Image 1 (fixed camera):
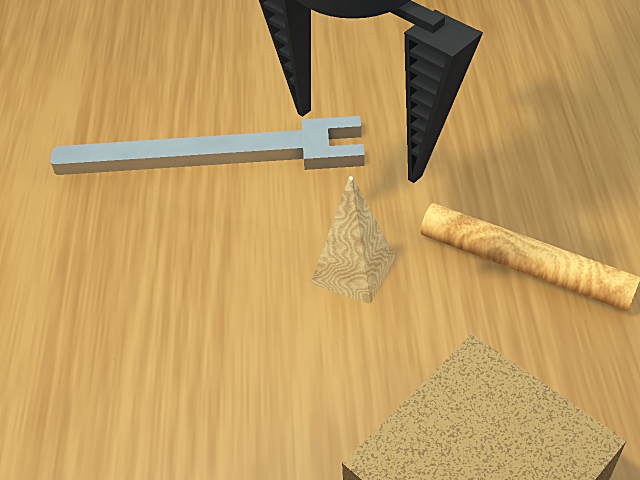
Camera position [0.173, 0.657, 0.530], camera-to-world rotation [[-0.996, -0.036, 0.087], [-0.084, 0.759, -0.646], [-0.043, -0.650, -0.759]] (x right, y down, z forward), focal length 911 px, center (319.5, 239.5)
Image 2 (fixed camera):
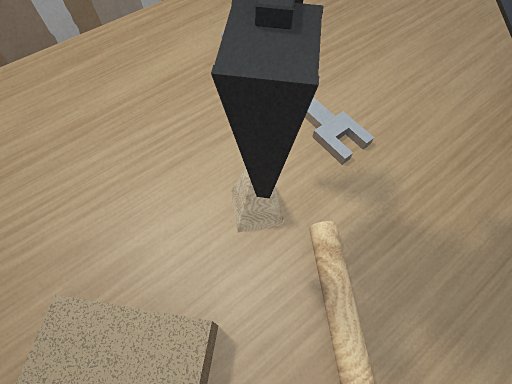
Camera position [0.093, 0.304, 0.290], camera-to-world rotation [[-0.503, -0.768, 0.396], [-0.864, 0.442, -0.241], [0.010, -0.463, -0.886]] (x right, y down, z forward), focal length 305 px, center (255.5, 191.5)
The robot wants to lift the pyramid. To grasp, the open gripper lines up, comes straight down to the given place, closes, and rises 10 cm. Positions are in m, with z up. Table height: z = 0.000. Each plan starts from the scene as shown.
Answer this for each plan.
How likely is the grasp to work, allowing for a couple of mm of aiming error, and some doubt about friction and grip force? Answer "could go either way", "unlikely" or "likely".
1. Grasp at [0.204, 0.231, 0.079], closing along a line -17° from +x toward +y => likely
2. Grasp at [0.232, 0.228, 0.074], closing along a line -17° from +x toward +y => likely
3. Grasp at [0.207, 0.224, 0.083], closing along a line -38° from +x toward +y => could go either way
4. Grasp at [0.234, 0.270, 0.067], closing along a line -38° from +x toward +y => unlikely
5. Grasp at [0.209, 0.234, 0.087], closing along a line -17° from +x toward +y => likely
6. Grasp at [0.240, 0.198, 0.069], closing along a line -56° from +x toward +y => unlikely
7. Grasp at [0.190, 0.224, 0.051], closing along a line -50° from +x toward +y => unlikely
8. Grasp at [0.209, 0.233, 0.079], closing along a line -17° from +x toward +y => likely
